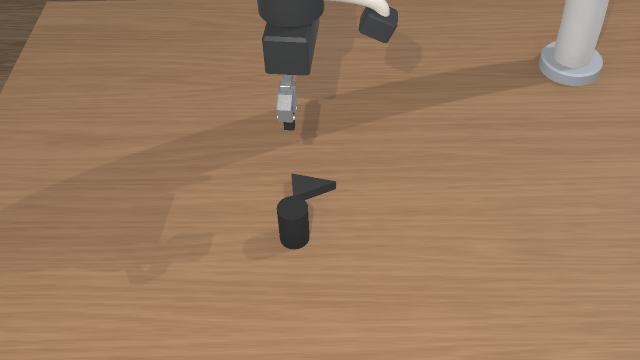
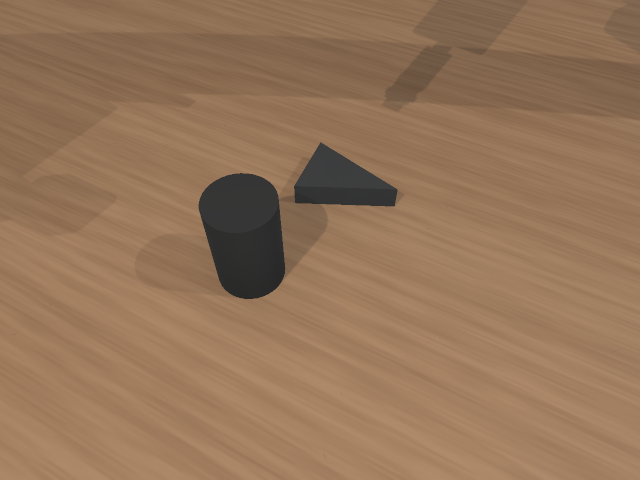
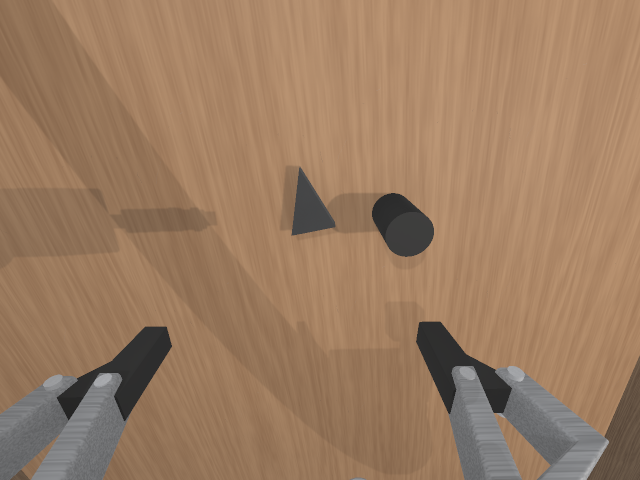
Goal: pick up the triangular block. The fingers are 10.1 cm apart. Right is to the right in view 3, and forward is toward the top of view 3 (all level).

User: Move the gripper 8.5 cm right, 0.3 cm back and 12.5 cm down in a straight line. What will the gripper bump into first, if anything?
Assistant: Nothing
